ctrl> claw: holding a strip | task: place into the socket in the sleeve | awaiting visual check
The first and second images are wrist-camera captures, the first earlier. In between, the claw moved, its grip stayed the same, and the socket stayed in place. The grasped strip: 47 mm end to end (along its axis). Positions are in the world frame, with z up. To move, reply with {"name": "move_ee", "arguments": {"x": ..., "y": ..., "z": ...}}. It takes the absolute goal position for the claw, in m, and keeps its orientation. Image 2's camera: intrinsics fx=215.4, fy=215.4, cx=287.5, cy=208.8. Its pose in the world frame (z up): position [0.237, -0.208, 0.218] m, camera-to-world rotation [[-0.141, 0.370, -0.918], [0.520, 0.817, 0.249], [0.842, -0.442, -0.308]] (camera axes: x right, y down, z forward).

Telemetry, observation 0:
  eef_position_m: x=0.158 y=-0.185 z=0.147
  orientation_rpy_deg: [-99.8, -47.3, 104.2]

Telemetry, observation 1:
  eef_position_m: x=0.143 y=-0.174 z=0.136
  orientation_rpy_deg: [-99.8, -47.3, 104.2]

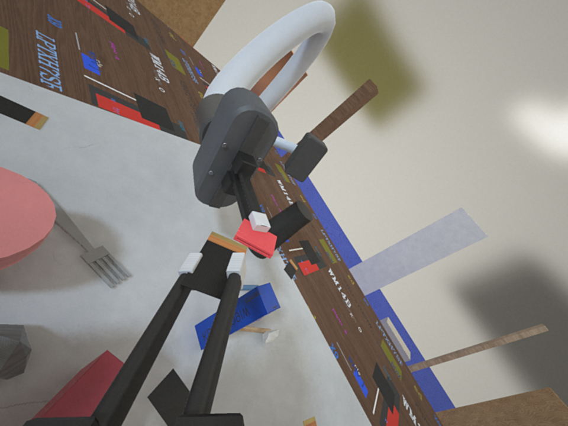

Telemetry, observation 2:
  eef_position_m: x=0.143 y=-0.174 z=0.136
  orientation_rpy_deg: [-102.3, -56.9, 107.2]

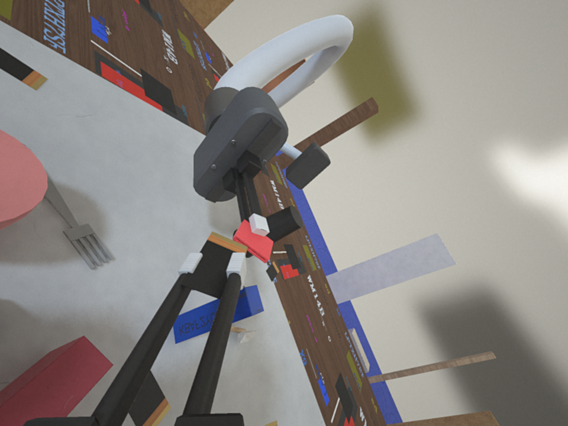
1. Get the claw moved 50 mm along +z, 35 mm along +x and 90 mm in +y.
{"name": "move_ee", "arguments": {"x": 0.178, "y": -0.084, "z": 0.186}}
